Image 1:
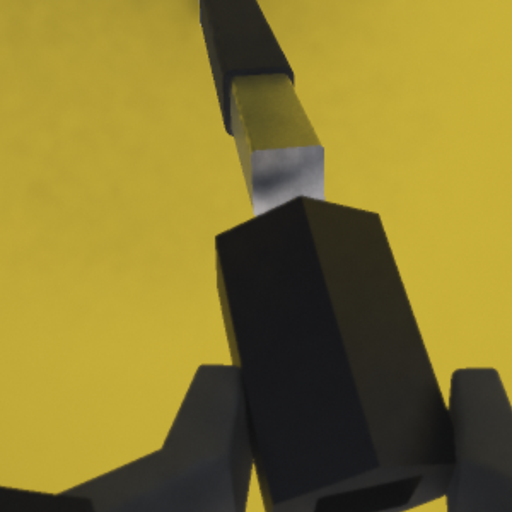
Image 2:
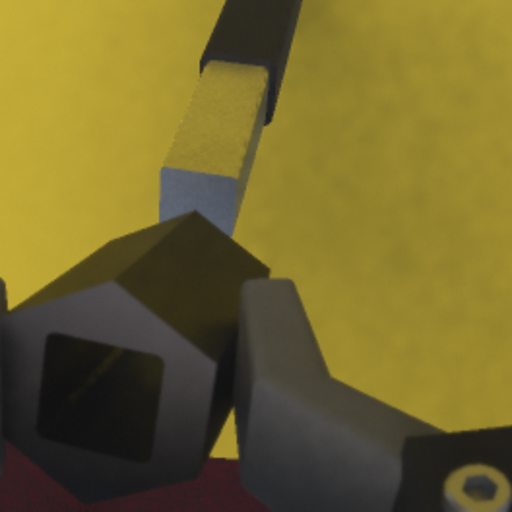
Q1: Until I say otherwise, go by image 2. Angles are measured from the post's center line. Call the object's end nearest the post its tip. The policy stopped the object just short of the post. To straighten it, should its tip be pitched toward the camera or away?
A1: Its tip should be pitched toward the camera.
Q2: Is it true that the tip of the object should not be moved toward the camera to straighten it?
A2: No
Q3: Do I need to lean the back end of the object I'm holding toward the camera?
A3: No.
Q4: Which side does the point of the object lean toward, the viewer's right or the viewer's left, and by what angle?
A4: The viewer's right, 8°
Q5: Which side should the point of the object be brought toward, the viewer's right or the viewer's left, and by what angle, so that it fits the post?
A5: The viewer's left, 8°
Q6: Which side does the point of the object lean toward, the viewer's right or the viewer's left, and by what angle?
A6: The viewer's right, 8°
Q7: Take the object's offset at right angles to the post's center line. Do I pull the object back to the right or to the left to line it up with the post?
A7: left
